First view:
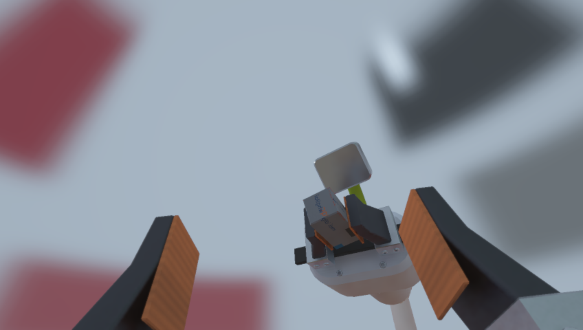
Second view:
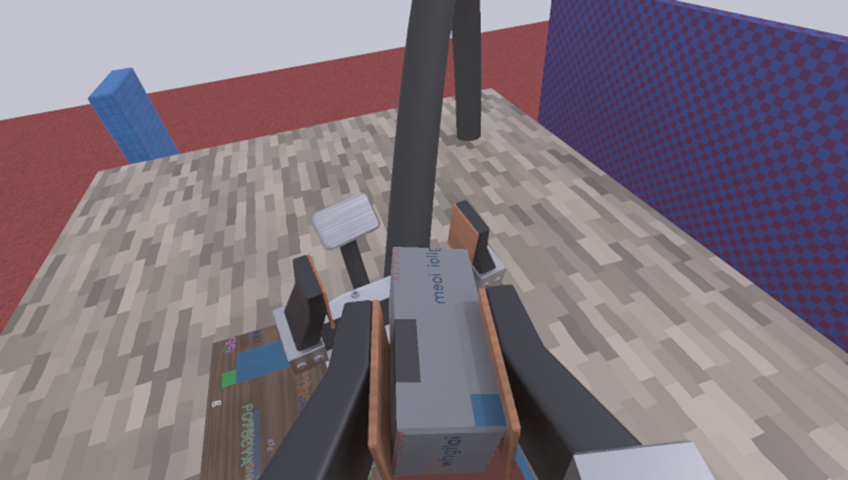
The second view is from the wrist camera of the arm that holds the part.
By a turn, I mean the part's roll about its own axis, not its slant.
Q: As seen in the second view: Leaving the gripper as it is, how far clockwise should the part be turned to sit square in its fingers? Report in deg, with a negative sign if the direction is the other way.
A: -11
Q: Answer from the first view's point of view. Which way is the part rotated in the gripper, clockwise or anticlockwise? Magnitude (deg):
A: anticlockwise, 11°
